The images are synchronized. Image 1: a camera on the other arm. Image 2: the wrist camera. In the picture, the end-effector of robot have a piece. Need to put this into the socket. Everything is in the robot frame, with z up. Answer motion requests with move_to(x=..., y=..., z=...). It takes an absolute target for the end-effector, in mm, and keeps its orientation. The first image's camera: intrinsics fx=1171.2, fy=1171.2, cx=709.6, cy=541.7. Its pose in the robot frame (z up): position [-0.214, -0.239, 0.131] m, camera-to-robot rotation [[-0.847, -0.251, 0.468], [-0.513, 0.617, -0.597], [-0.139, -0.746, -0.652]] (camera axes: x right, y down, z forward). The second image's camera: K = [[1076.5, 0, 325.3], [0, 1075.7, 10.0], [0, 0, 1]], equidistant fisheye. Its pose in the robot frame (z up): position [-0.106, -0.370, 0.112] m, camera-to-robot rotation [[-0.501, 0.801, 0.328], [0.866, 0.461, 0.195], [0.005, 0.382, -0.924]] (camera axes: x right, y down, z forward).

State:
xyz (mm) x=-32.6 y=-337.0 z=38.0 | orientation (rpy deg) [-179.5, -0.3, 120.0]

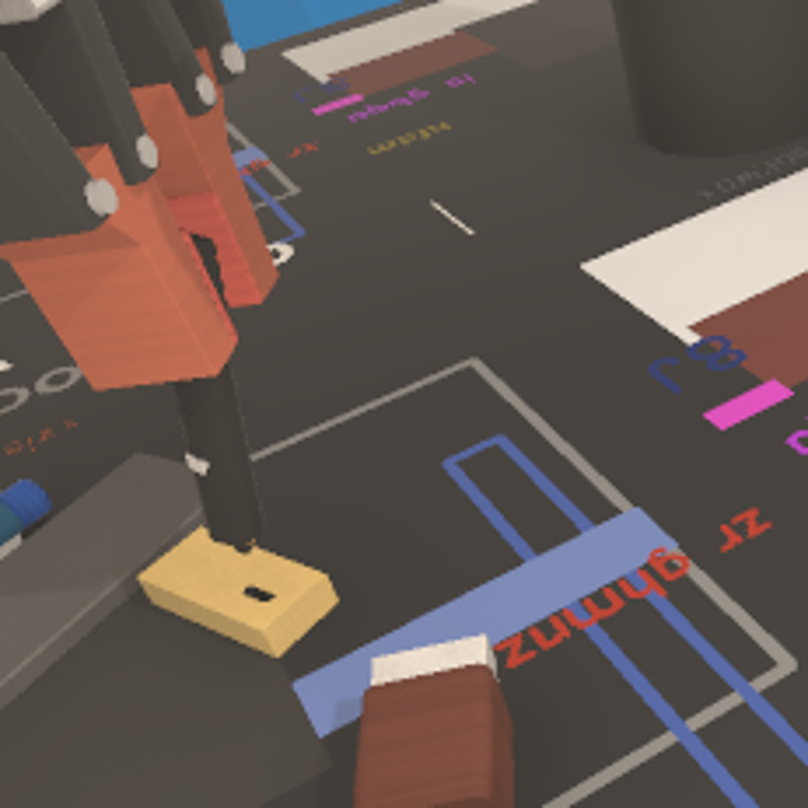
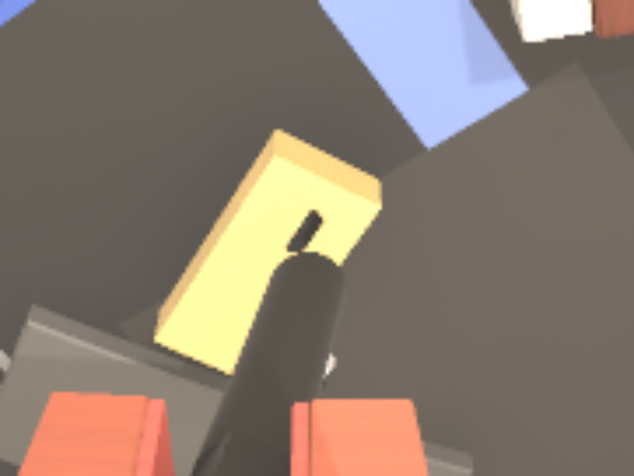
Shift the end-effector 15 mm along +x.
move_to(x=-17.6, y=-337.0, z=38.0)
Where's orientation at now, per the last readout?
[-179.5, -0.3, 120.0]
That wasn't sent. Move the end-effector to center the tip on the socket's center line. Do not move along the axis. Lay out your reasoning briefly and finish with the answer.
Now at x=-32.6 y=-337.0 z=38.0
Move by x=2.4 y=0.1 z=0.0
x: -32.6 + 2.4 = -30.2
y: -337.0 + 0.1 = -336.9
z: 38.0 + 0.0 = 38.0
Answer: move_to(x=-30.2, y=-336.9, z=38.0)
